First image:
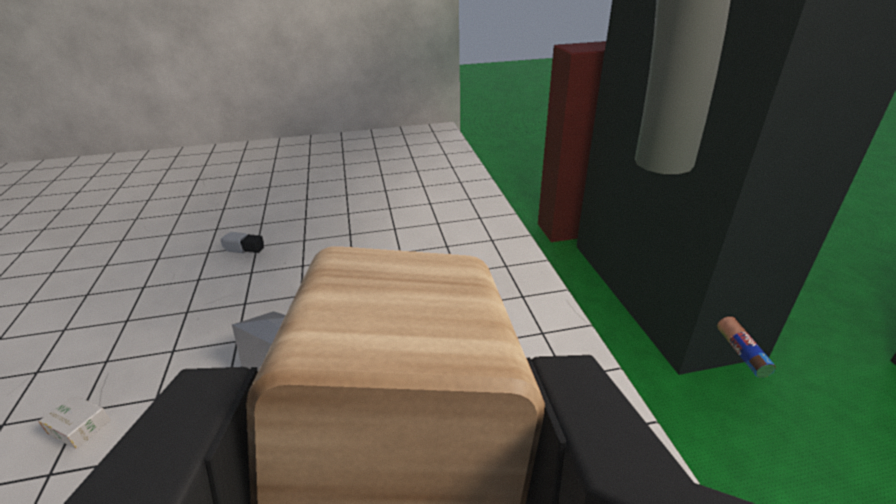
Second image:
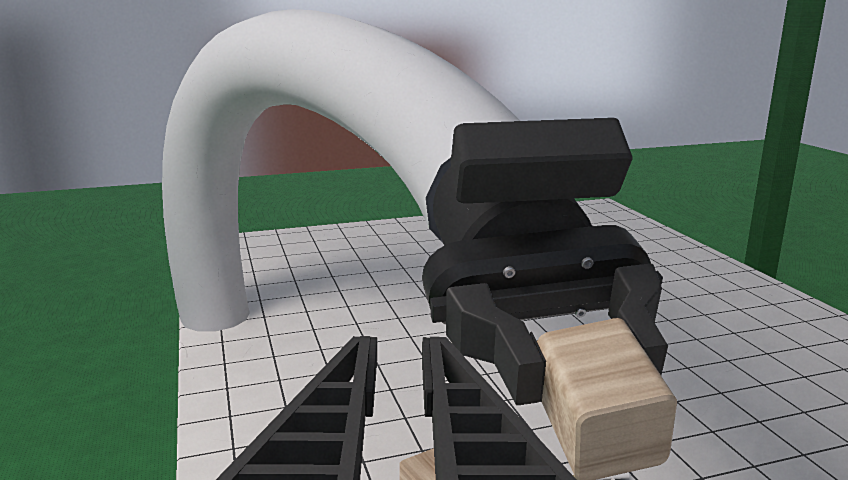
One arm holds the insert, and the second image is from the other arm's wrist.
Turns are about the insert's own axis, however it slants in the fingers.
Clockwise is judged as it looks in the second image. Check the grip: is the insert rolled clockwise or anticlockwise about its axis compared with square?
Anticlockwise

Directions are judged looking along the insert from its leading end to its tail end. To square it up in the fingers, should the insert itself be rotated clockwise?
Yes

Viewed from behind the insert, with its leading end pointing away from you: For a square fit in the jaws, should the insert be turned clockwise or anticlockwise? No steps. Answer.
Anticlockwise

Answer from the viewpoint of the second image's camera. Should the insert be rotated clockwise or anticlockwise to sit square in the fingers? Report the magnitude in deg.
Clockwise, 5°
